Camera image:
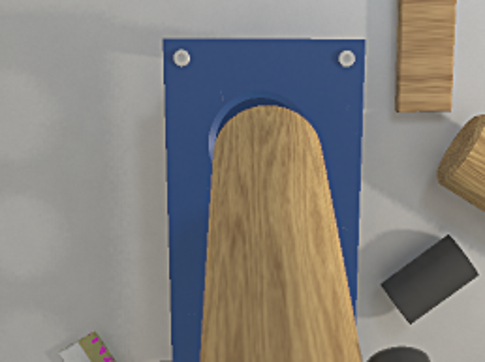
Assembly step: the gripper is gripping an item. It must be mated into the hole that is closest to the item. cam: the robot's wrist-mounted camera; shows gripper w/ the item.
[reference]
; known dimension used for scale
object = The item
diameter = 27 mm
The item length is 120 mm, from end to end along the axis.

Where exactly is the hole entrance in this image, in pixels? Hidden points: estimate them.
(260, 144)
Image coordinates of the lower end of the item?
(267, 155)
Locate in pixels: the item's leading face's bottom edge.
(267, 199)
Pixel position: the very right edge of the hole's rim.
(305, 144)
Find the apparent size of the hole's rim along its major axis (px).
93 px
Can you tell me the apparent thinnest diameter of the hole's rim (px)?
90 px
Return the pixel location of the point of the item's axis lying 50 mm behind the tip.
(273, 254)
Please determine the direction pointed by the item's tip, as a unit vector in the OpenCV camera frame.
[-0.02, -0.58, 0.81]
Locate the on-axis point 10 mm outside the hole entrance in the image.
(260, 146)
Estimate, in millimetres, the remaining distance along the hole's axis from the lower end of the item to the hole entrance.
Hard to tell from nearly end-on: roughly 33 to 61 mm. A look from the side would help.
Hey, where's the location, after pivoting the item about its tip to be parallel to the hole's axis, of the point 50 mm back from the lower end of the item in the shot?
(268, 175)
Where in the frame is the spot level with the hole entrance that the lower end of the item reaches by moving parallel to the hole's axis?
(266, 144)
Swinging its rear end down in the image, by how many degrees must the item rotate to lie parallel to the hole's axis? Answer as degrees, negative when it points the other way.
-19
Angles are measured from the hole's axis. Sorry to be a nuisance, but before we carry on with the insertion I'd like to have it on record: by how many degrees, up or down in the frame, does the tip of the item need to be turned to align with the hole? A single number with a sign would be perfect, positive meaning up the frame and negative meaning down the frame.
-19°
